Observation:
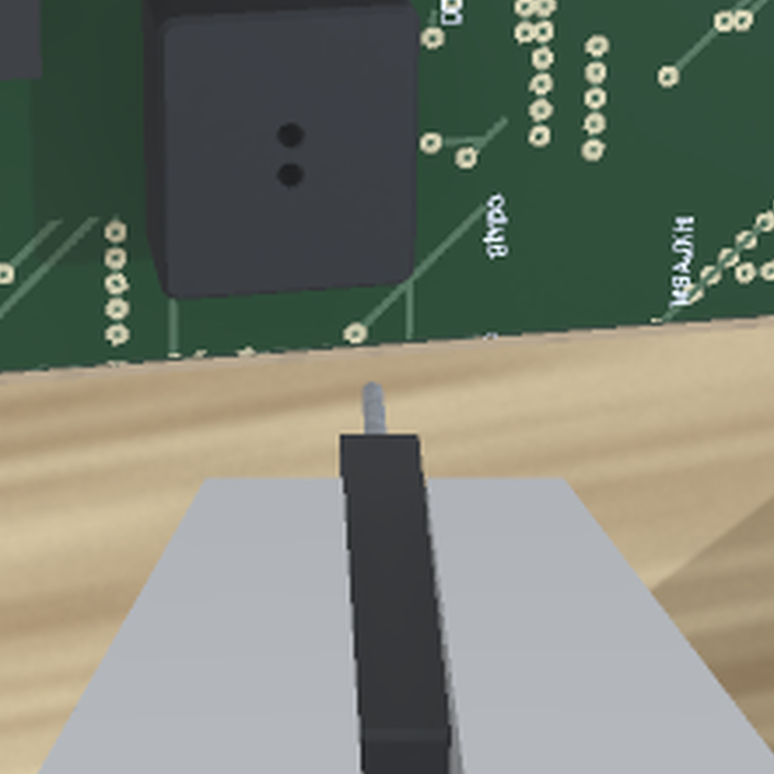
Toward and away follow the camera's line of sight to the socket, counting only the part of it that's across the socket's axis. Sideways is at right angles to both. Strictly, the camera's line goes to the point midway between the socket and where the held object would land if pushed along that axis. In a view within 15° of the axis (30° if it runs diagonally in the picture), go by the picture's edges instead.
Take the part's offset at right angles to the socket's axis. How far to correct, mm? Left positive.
-1 mm
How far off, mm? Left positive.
1 mm
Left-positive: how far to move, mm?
-1 mm
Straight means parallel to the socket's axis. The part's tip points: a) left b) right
b
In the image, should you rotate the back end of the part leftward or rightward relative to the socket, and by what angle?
Rightward, 8°
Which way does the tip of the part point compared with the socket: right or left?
Right
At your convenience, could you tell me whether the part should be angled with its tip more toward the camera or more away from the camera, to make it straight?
Toward
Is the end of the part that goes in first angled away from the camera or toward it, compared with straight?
away
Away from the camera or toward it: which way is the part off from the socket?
toward
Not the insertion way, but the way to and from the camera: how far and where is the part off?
2 mm too close to the camera
